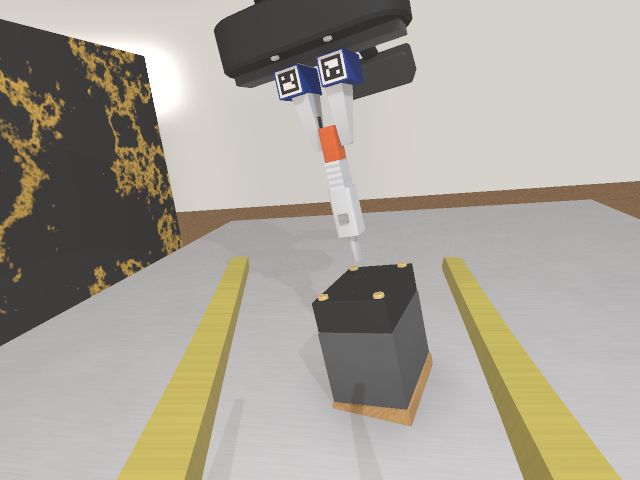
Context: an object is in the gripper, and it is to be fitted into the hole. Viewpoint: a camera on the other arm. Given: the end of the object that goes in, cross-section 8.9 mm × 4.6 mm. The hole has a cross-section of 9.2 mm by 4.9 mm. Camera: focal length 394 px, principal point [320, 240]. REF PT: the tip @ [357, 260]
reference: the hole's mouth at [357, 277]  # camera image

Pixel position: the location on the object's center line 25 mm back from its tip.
[349, 224]
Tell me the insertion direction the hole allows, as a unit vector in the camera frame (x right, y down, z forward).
[0.22, 0.96, 0.20]
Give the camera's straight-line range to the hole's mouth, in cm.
26.8 cm
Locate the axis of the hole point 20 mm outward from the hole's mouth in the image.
[351, 249]
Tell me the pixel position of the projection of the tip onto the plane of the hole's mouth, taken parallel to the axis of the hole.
[361, 276]
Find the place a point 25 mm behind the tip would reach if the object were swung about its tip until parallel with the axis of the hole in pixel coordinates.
[350, 223]
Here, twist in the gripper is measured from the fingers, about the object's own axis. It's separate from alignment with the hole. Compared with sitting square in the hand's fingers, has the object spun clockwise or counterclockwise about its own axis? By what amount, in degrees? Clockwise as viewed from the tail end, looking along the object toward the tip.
Can't tell exactly from this view: somewhere between 14.0° clockwise and 21.0° counterclockwise. I'd look again from closer, or from another side.
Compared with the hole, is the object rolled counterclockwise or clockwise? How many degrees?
Hard to tell from this view: somewhere between 15.0° clockwise and 20.0° counterclockwise. I'd look again from closer, or from another side.
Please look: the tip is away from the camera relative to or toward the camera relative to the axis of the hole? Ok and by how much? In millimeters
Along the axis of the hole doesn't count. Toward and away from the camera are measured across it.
0.5 mm toward
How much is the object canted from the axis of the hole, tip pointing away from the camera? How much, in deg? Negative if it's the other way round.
-0.2
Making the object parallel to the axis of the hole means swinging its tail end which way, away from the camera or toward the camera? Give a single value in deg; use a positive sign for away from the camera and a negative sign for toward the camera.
-0.2
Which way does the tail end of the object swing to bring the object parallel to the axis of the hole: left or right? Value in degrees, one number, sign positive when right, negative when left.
+0.5
